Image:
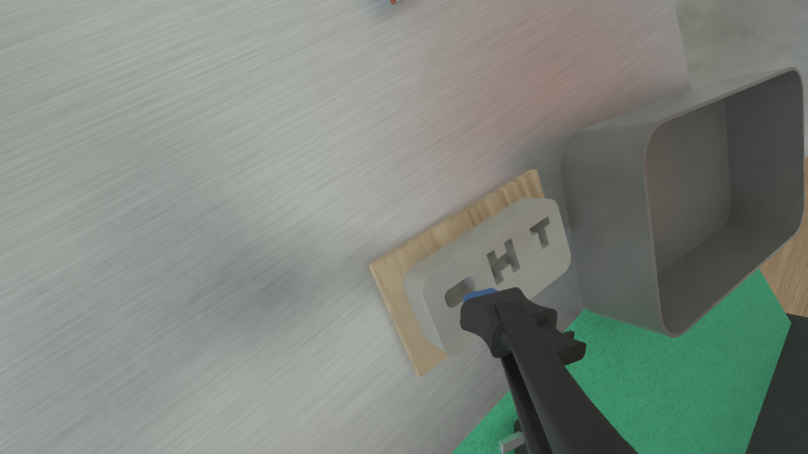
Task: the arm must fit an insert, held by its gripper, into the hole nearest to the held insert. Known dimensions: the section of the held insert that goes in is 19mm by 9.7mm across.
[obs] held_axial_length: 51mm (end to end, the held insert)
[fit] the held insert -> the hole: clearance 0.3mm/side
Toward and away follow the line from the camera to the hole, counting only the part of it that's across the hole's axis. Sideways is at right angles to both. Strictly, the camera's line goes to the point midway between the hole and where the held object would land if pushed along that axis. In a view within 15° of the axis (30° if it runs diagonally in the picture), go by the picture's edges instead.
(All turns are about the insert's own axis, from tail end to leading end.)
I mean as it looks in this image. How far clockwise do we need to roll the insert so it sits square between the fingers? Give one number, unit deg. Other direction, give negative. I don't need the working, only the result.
-6
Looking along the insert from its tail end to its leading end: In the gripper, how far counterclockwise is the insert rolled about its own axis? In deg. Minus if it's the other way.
-6
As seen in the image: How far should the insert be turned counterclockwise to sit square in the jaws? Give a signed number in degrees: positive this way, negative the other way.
6
